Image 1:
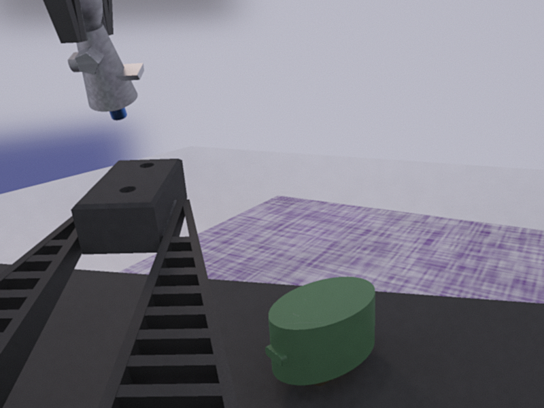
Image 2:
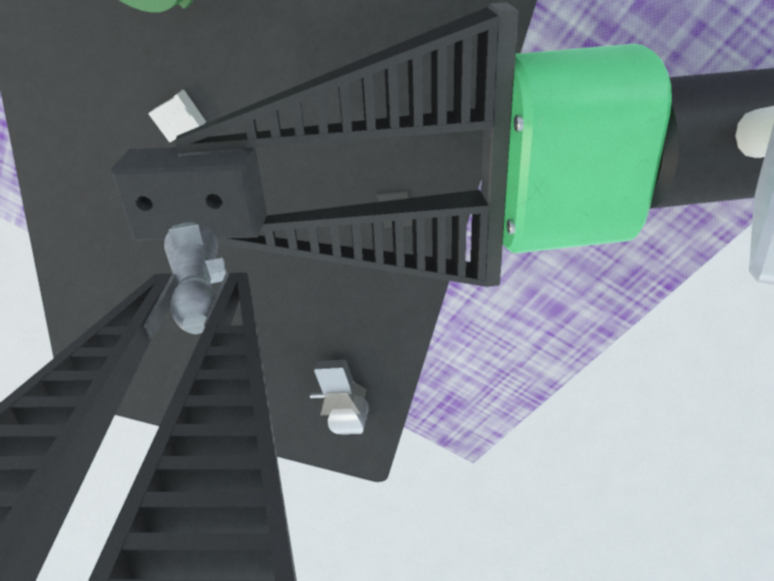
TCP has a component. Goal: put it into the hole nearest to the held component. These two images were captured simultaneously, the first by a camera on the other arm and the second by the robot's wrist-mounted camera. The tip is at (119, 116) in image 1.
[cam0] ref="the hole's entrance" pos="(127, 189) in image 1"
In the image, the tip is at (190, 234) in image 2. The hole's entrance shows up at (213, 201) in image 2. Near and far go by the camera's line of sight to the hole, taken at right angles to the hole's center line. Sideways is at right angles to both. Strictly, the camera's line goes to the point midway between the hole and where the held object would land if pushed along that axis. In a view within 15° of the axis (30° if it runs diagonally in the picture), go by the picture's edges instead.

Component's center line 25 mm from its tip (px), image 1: (88, 27)
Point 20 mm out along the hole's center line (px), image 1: (114, 124)
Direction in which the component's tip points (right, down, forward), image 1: [0.07, 0.74, 0.67]
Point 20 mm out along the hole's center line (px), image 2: (195, 235)
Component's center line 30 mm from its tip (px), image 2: (194, 299)
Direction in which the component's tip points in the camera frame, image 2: [-0.27, -0.56, 0.78]
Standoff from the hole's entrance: 22.3 mm
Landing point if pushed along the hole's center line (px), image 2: (212, 196)
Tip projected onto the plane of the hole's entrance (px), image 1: (133, 189)
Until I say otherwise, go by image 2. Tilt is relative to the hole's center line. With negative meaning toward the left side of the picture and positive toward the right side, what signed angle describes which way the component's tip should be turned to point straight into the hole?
+15°
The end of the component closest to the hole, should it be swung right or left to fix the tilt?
It should be swung right.
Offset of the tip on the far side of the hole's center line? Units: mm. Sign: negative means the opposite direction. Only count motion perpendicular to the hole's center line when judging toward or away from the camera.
-1.3
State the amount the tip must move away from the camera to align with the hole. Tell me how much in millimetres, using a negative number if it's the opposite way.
1.3
